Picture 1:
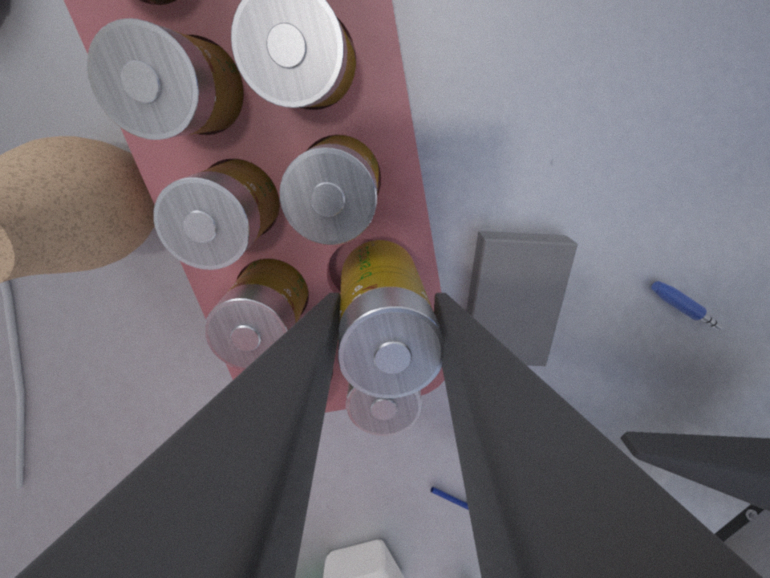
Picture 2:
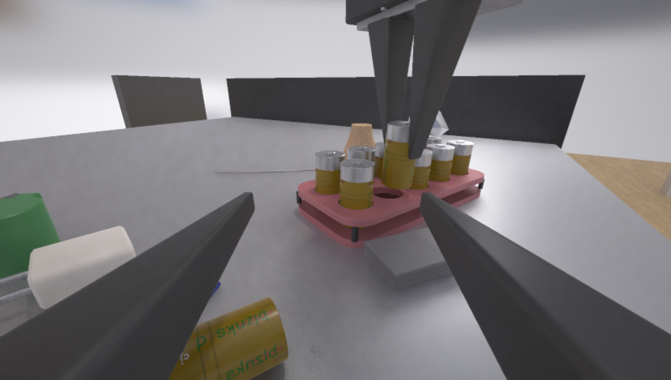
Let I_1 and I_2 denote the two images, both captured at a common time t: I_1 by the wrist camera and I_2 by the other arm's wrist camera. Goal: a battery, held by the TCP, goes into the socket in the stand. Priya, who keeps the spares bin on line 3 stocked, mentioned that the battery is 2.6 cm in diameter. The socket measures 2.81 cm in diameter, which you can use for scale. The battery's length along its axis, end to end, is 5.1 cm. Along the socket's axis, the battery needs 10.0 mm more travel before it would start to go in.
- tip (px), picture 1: (378, 275)
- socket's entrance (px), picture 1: (364, 274)
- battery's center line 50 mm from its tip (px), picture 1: (392, 355)
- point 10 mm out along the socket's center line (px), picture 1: (362, 285)
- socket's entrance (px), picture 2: (387, 192)
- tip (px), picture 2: (395, 183)
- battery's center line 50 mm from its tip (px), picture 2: (404, 123)
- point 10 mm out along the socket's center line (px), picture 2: (388, 181)
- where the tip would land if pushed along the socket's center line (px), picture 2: (394, 194)
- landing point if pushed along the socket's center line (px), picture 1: (379, 264)
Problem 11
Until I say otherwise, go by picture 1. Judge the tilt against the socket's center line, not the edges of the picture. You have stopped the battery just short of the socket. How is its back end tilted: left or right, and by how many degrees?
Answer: Right, 4°
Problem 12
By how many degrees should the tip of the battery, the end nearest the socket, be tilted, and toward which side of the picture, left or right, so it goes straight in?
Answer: 4° to the right
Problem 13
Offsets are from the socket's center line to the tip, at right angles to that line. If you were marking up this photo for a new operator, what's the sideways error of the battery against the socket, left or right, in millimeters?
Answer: Right, 5.4 mm
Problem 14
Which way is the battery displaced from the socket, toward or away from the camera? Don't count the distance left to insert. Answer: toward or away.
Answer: toward
